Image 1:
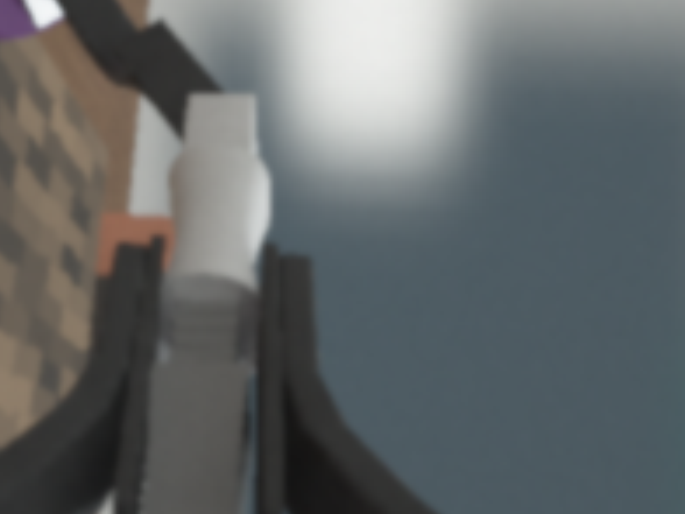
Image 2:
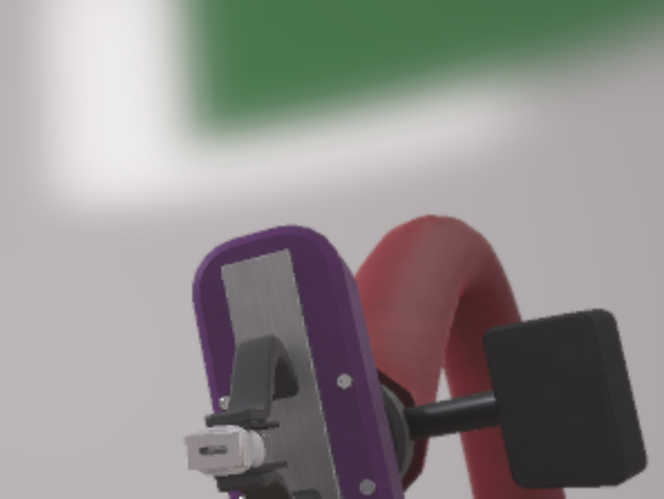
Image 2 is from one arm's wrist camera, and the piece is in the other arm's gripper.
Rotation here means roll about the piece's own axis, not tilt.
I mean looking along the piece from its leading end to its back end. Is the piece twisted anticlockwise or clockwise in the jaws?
clockwise
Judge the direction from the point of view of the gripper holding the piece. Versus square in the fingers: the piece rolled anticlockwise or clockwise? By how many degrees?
anticlockwise, 5 degrees
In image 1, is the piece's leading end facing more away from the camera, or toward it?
away
